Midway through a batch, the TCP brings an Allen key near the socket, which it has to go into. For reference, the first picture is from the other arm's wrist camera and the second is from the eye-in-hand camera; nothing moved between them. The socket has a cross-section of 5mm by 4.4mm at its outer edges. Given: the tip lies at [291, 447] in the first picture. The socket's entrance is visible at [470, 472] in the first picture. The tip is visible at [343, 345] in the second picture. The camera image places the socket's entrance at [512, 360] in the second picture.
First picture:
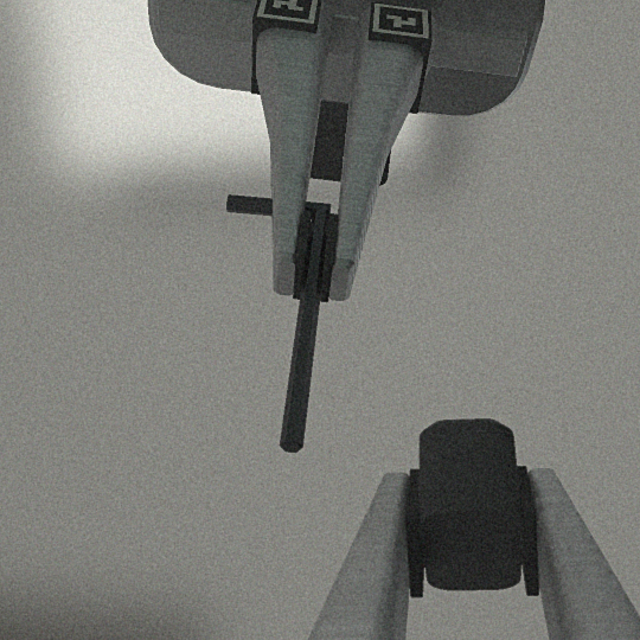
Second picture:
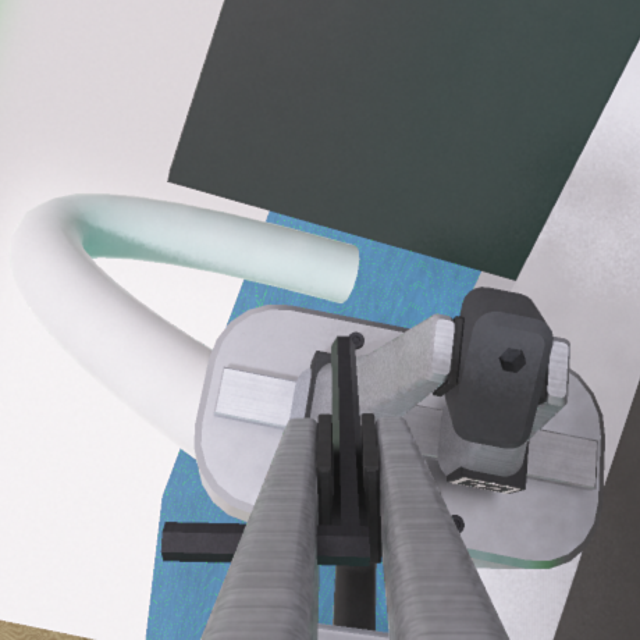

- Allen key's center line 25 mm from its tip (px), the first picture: [305, 333]
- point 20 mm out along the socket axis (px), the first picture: [465, 372]
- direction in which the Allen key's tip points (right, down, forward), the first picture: [-0.02, 0.68, -0.74]
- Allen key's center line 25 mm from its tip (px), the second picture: [345, 408]
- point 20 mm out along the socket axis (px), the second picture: [536, 410]
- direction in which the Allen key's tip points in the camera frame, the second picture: [0.05, -0.16, 0.99]
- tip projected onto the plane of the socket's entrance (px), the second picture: [342, 335]
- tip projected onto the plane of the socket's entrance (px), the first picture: [287, 472]

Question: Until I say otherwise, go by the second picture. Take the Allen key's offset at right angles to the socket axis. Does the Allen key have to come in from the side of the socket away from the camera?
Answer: No

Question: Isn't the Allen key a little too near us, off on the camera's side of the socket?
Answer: Yes

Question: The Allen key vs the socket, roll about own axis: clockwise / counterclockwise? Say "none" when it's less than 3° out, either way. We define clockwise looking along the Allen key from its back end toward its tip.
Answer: counterclockwise

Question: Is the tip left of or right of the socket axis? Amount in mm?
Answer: 27.9 mm left

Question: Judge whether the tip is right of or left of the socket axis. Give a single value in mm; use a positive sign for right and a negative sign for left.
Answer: -27.9

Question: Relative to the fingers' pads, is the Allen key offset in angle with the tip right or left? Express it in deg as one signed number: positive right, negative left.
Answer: 0
